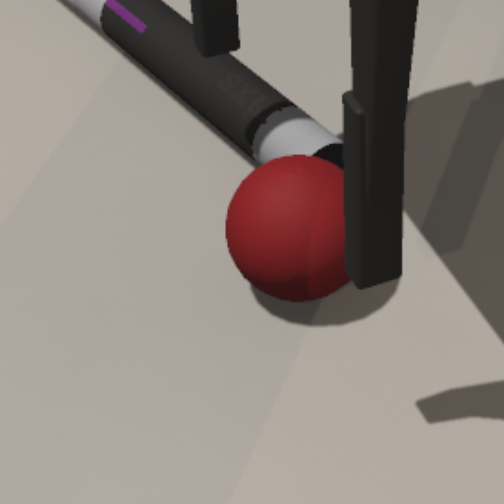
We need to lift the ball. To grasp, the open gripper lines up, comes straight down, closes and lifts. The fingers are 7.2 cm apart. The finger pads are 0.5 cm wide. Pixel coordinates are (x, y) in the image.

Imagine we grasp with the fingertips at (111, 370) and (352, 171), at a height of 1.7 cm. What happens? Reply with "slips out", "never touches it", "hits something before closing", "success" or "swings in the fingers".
success
